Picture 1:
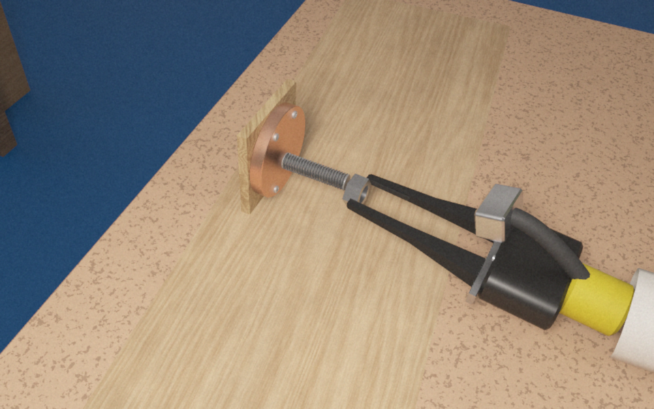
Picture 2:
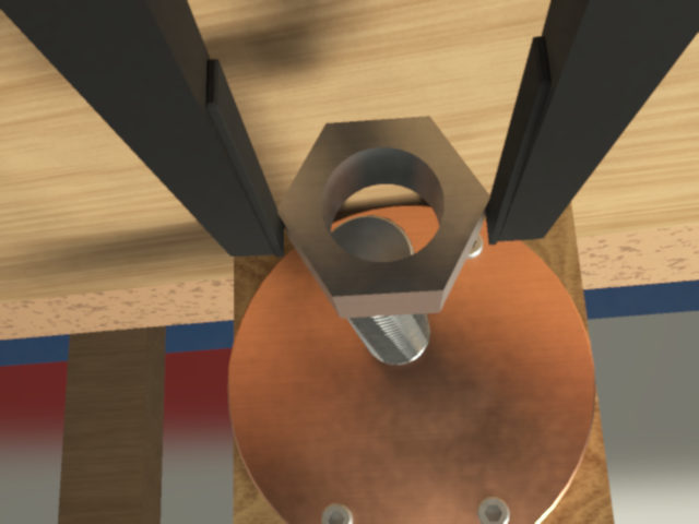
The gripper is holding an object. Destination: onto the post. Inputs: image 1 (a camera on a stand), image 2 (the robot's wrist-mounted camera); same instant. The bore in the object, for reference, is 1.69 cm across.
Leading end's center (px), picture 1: (349, 188)
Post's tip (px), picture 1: (347, 182)
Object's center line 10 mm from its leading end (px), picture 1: (360, 193)
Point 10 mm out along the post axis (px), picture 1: (357, 186)
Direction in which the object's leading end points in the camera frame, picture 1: [-0.88, -0.38, 0.29]
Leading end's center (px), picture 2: (385, 235)
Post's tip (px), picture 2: (365, 259)
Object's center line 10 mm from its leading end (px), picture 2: (383, 212)
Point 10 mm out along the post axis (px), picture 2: (357, 240)
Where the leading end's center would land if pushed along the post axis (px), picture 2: (387, 243)
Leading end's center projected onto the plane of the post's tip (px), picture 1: (345, 187)
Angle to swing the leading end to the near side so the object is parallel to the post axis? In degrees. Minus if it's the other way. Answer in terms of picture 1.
+3
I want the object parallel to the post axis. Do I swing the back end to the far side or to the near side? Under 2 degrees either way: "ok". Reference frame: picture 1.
Far side
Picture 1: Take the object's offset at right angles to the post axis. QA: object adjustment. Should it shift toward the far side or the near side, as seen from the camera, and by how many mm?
Far side, 0.8 mm
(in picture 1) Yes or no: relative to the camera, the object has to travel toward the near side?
No
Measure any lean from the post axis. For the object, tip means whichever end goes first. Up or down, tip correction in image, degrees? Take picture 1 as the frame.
Down 3°
